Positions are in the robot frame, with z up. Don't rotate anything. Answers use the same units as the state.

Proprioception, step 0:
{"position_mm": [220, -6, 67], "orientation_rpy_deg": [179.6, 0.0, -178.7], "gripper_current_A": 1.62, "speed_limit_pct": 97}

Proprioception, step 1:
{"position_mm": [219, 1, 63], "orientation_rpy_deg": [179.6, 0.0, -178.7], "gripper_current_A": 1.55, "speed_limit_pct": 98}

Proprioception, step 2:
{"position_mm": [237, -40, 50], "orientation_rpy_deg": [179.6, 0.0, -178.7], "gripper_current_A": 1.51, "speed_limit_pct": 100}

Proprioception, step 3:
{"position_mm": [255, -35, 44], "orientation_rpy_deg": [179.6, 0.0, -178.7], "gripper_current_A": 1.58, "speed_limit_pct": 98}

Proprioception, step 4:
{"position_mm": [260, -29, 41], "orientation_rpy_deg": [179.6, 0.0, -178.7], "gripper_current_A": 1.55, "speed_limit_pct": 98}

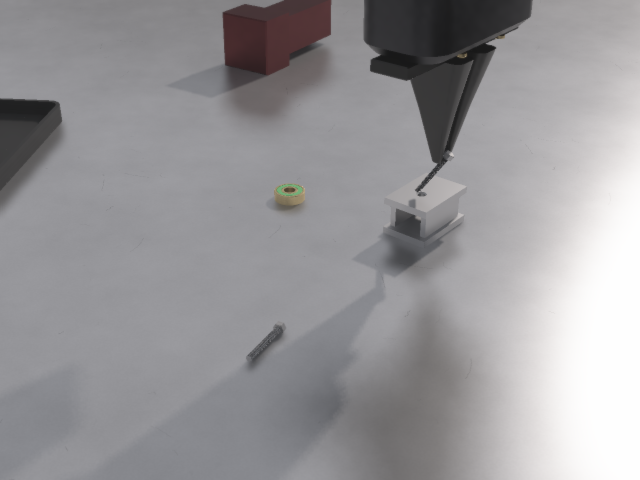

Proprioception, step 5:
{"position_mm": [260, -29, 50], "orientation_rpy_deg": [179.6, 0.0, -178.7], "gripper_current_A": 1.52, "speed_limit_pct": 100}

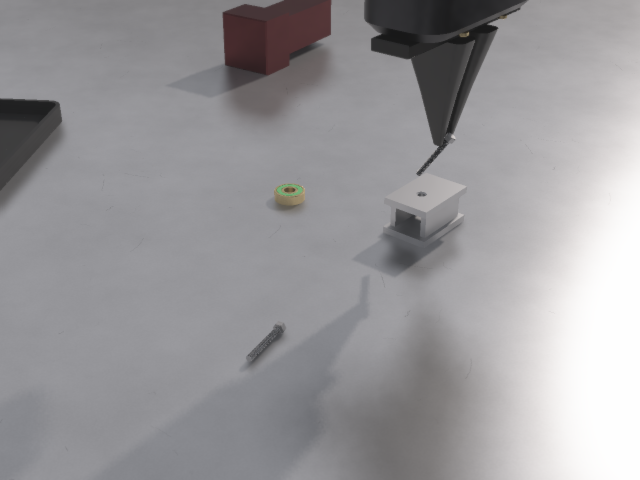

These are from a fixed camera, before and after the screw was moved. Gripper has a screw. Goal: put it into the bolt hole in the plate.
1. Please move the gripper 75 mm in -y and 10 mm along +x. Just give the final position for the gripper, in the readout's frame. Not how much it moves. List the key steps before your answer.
Now at [260, -29, 50]
Move by [10, -75, 0]
x: 260 + 10 = 270
y: -29 - 75 = -104
z: 50 + 0 = 50
Final answer: [270, -104, 50]
